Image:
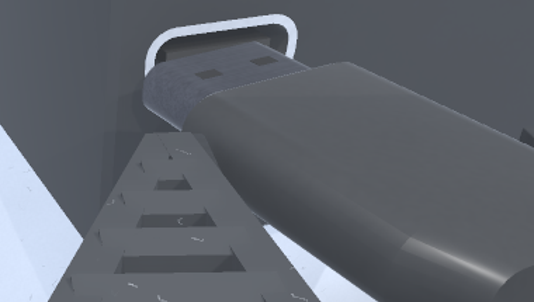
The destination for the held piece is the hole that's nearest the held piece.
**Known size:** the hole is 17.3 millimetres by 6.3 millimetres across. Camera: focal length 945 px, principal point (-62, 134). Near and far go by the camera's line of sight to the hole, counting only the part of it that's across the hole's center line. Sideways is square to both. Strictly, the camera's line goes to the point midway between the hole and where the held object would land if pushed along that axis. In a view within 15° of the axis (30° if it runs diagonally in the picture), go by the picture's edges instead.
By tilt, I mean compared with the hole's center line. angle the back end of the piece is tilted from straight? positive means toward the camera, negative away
-7°
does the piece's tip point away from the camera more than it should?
no
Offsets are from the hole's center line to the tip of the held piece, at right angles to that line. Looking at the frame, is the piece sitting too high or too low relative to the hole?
Too low
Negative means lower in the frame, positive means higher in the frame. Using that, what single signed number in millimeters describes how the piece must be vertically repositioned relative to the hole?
+3.0 mm
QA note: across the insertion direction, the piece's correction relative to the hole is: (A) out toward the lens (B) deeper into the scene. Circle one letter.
B
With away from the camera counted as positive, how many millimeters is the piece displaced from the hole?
-2.7 mm
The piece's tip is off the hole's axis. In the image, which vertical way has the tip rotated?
Down
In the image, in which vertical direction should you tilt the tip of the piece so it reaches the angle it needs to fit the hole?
Up
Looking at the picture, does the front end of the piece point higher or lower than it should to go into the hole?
lower
